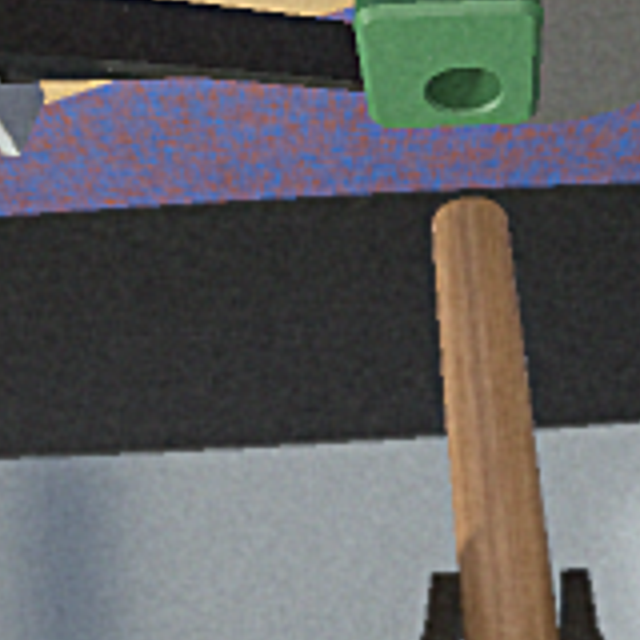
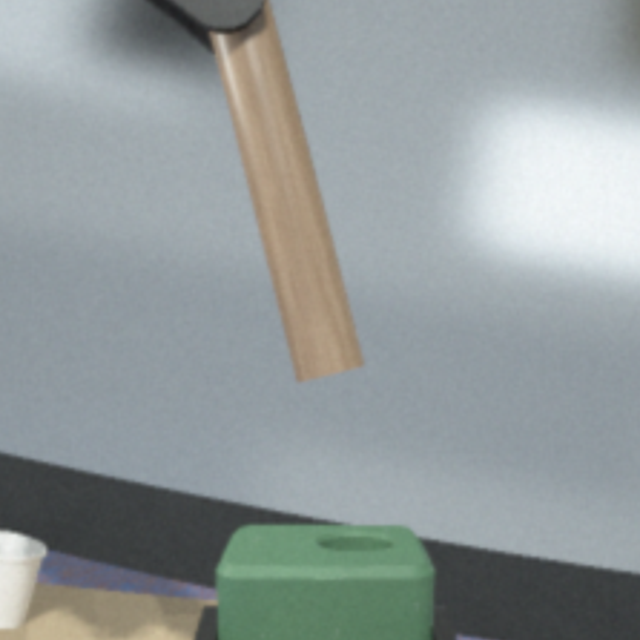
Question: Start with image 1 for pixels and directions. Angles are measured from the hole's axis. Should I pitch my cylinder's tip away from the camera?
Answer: No.
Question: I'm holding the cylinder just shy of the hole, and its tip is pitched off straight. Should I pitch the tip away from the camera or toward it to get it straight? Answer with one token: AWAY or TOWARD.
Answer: TOWARD
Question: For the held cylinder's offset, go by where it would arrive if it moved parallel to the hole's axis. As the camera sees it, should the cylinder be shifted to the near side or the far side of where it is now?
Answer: the far side
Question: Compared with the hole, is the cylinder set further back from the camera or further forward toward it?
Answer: Further forward
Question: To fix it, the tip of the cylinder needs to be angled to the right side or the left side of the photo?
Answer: It needs to be angled to the right side.
